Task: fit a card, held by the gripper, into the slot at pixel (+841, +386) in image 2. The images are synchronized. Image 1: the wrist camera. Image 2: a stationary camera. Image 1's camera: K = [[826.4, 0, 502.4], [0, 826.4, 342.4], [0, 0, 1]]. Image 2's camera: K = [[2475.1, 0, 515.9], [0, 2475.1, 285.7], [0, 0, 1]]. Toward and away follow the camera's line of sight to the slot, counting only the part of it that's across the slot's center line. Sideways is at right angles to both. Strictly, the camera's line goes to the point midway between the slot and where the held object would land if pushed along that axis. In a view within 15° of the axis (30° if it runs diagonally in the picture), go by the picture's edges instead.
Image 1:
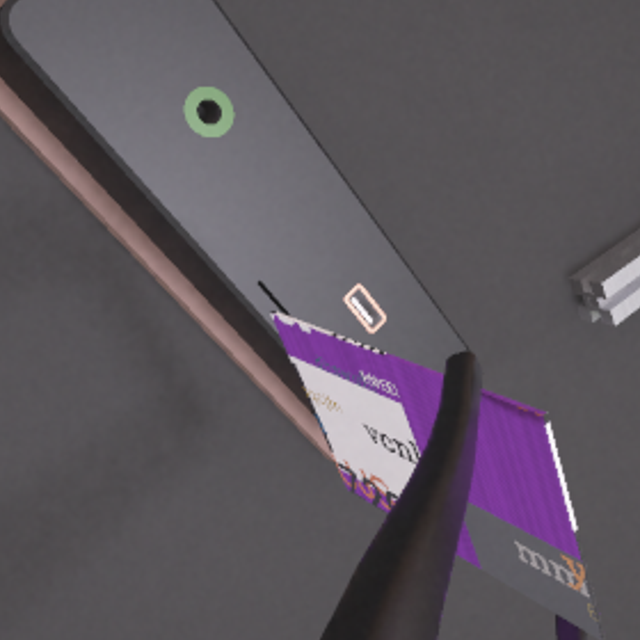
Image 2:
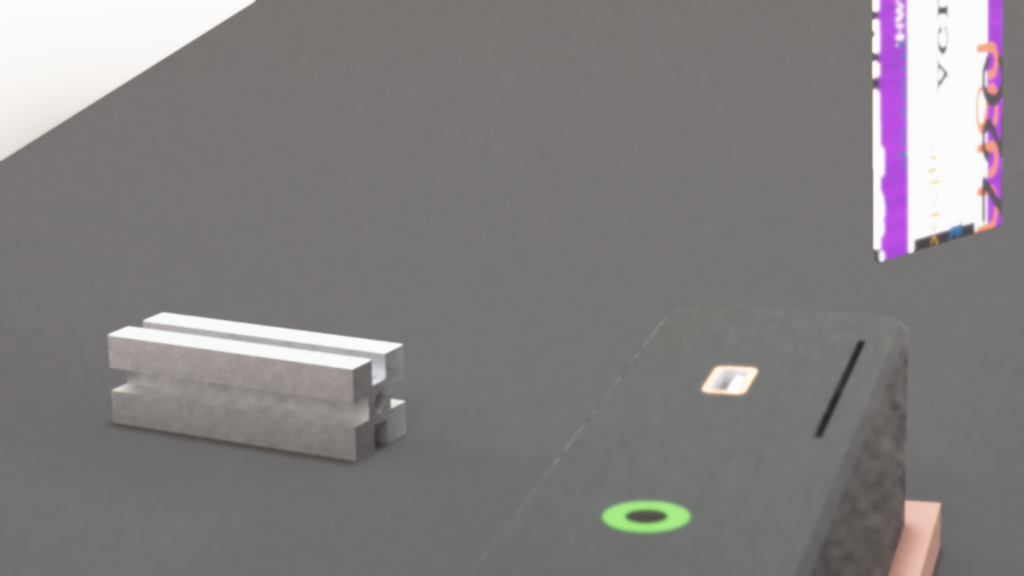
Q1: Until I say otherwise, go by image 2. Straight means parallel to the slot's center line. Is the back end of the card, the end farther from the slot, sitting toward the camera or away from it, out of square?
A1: Away from it
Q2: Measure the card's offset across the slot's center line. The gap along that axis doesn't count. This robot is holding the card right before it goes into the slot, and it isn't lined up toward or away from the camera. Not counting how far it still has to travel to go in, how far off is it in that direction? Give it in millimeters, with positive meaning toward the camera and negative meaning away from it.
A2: +5.8 mm
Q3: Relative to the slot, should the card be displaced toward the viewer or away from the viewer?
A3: Away from the viewer
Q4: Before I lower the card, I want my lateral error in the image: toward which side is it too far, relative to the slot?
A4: The right.
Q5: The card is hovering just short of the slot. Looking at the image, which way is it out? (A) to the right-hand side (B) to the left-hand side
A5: A
